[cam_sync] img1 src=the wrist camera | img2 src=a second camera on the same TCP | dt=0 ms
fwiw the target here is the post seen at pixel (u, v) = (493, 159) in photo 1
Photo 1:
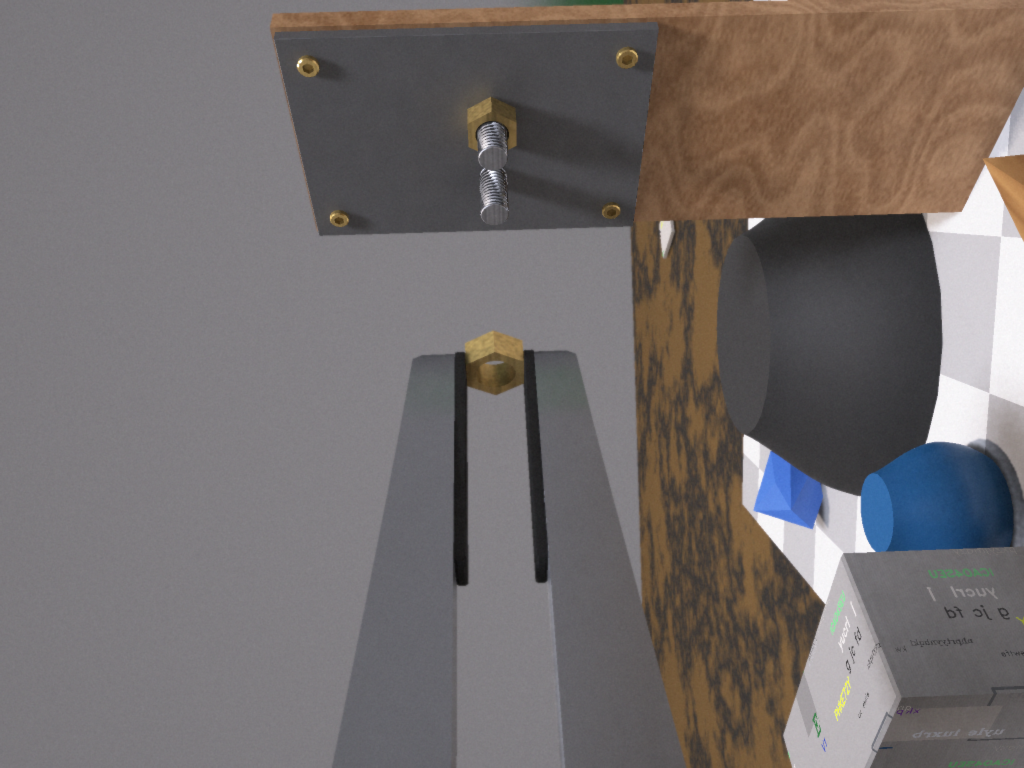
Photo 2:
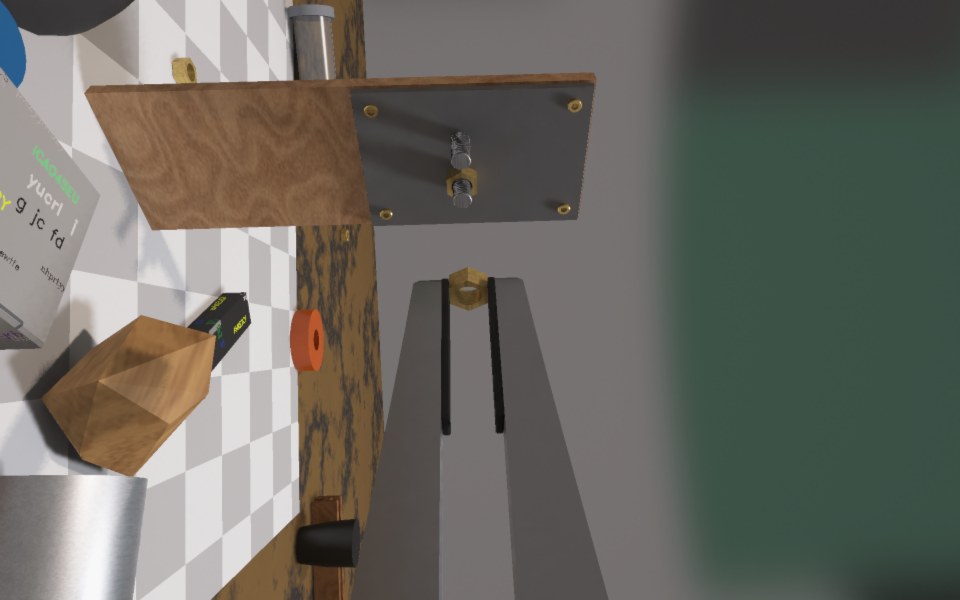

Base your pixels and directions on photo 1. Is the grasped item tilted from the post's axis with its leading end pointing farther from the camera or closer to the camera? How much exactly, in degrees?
Farther, 2°

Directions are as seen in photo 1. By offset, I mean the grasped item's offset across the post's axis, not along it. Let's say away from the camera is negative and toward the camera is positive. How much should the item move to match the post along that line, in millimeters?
+6 mm

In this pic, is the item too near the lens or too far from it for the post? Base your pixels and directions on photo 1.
Too far

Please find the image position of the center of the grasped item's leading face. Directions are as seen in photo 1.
(493, 351)

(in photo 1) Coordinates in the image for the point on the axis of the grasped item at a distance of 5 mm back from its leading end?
(495, 373)

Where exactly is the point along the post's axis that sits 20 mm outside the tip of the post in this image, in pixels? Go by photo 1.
(495, 229)

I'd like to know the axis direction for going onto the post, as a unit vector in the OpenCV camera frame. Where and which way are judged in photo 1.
[-0.04, -0.79, 0.62]

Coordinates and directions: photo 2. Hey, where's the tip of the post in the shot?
(462, 201)

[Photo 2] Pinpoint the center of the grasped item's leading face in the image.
(468, 281)

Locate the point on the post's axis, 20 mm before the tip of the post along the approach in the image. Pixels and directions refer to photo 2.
(463, 242)

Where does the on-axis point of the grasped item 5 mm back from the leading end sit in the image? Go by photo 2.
(468, 295)

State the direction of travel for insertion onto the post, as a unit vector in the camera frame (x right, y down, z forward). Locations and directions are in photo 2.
[-0.04, -0.71, 0.70]

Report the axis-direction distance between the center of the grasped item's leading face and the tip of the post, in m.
0.043 m

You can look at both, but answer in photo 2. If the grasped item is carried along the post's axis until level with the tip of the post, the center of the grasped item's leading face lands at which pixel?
(465, 183)

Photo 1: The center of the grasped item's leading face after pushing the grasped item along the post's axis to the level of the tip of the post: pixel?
(488, 185)
